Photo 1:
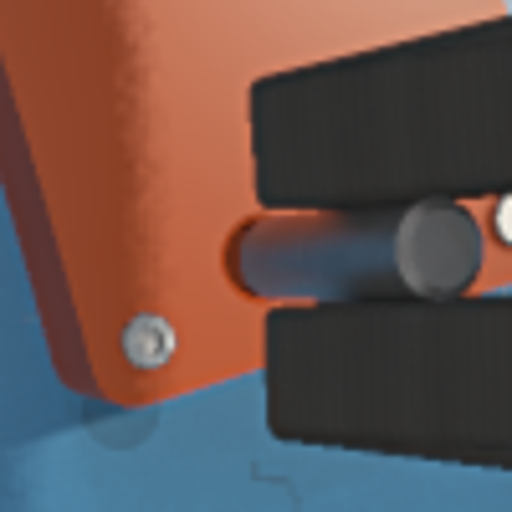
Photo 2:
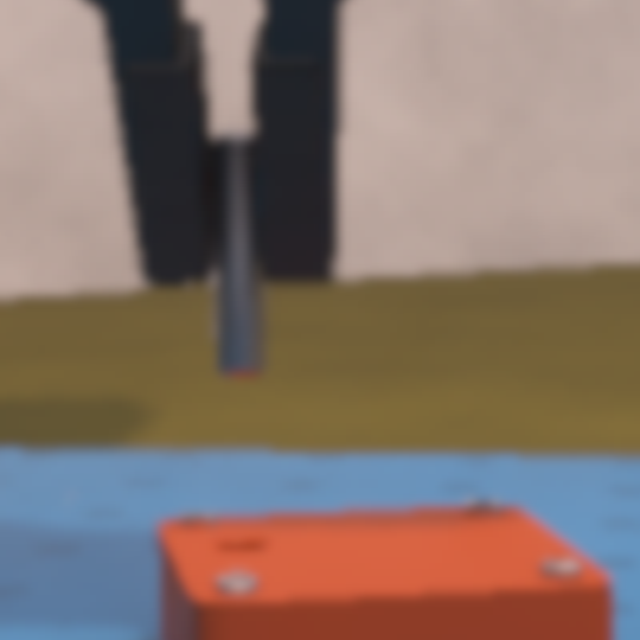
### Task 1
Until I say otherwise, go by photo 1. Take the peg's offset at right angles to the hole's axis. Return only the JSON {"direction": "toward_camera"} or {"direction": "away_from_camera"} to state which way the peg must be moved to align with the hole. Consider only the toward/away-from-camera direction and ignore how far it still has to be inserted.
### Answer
{"direction": "away_from_camera"}
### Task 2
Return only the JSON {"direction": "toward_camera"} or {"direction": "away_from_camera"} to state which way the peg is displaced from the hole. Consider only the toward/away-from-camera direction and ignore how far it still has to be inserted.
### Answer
{"direction": "toward_camera"}
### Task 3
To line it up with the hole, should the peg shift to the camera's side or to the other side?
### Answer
the other side
